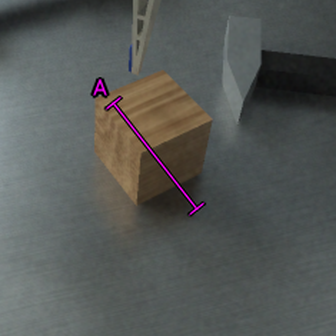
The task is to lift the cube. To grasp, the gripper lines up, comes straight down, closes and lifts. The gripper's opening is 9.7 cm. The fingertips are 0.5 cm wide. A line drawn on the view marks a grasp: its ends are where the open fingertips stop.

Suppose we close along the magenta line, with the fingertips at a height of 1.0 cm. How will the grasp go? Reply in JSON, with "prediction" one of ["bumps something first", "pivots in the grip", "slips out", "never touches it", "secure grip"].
{"prediction": "secure grip"}
